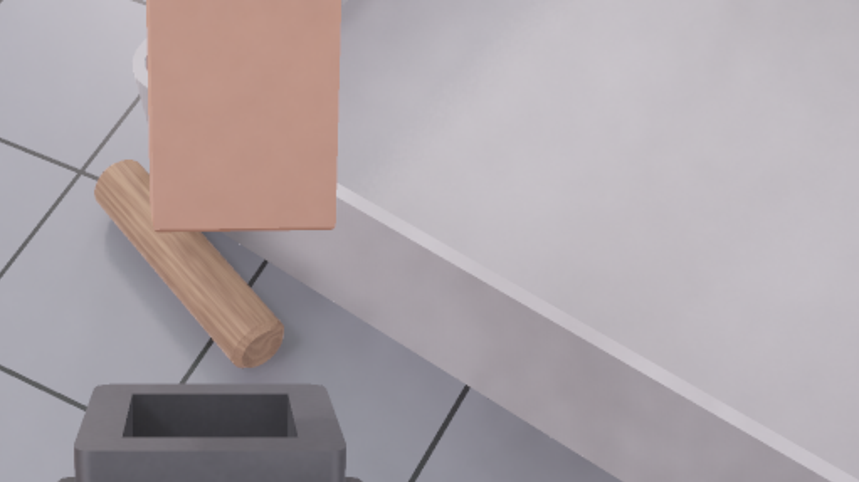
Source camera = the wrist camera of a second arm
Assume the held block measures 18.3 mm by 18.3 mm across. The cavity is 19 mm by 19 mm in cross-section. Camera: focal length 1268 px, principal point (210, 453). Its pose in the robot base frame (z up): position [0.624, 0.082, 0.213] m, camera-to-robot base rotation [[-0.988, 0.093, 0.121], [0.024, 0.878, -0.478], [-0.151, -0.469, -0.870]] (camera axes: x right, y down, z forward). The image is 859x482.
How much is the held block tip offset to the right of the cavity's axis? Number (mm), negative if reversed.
3.0

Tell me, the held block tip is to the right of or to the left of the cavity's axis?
right
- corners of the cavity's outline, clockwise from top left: (132, 393), (287, 393), (298, 437), (121, 437)

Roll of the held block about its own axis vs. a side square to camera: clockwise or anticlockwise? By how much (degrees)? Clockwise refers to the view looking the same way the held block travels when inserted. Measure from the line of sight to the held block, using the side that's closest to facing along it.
5° anticlockwise
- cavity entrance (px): (210, 414)

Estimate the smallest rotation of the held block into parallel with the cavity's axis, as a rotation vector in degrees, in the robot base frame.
[1, 0, 0]

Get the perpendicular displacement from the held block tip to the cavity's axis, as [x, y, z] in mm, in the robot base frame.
[3.2, -2.4, -1.8]

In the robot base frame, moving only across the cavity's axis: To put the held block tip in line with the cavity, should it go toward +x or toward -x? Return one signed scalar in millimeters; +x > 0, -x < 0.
3.2

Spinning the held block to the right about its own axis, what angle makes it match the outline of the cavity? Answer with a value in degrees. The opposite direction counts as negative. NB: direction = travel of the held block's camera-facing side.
-4

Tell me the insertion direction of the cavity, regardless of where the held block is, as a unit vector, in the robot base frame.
[0.12, 0.70, -0.70]
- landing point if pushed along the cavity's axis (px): (236, 422)
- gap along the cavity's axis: 22.6 mm

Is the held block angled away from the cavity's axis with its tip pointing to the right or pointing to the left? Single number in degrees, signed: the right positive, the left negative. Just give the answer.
0

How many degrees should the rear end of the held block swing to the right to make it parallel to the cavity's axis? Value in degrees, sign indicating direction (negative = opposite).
0

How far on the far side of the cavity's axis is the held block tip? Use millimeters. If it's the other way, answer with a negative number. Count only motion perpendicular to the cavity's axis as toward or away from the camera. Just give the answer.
-3.2

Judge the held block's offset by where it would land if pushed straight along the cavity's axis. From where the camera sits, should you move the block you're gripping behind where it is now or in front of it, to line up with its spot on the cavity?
Behind
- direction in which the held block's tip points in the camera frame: [0.00, 0.95, 0.31]
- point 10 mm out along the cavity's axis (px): (210, 328)
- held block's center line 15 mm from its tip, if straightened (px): (238, 74)
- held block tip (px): (237, 219)
